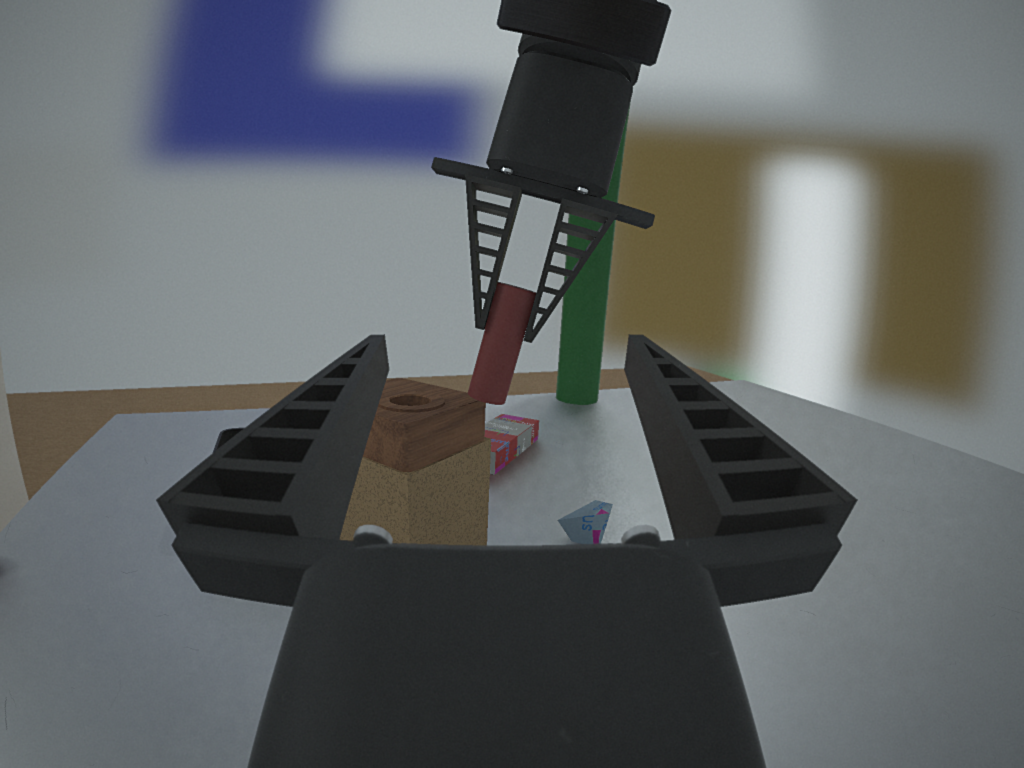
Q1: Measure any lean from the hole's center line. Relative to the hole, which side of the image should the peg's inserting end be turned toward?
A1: Right
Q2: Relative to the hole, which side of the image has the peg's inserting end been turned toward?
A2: Left
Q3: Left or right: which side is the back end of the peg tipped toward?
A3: Right
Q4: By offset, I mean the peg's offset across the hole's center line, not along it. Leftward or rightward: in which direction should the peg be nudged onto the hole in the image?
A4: Leftward
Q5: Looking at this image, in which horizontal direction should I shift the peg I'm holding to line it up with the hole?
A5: To the left.
